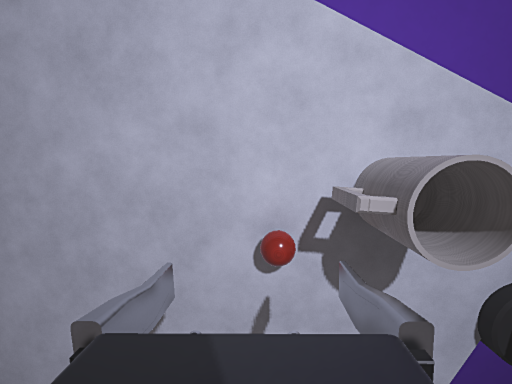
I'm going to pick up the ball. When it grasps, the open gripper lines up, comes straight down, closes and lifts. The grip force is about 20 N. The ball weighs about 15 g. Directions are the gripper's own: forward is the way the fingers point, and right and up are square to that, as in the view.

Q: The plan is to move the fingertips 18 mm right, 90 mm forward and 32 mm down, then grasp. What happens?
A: It slips out of the fingers as they lift.

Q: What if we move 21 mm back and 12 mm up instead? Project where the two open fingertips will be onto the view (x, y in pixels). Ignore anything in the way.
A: [156, 278] and [351, 277]

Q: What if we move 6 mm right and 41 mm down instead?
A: [187, 340] and [347, 341]

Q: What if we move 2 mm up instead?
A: [173, 277] and [338, 276]
